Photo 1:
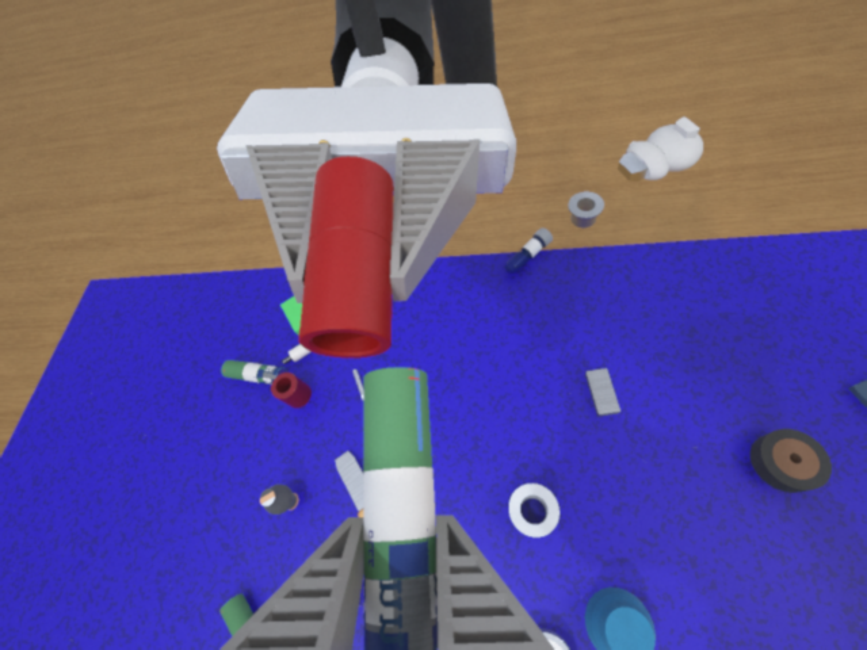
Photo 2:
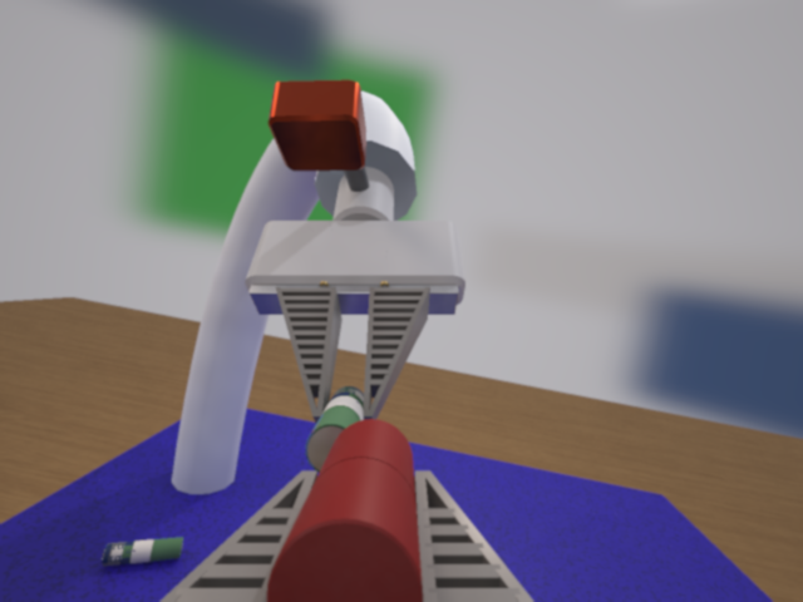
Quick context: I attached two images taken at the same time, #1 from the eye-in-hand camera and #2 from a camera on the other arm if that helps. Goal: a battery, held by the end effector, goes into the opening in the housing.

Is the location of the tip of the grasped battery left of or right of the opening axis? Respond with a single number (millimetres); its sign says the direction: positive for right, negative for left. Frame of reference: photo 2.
-14
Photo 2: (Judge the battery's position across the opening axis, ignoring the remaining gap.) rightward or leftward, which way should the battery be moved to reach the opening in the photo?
rightward
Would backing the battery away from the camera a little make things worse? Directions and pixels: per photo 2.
Yes
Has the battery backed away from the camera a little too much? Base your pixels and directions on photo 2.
Yes
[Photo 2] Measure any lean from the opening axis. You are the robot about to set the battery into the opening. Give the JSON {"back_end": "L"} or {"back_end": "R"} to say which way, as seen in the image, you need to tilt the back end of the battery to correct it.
{"back_end": "R"}
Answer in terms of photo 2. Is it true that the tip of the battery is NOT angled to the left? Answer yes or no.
yes
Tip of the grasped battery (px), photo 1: (395, 375)
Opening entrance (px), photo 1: (345, 344)
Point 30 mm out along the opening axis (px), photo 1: (339, 449)
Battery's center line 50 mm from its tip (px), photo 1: (401, 572)
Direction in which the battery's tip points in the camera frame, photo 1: [-0.06, -0.92, 0.38]
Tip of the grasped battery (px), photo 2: (331, 449)
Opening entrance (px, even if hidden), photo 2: (371, 460)
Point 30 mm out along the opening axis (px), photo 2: (377, 430)
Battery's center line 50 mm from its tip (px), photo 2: (345, 411)
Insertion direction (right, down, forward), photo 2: [0.00, -0.01, -1.00]
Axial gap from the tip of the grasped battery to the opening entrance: 10 mm
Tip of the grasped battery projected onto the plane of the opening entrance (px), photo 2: (325, 460)
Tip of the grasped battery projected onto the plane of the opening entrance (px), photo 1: (395, 343)
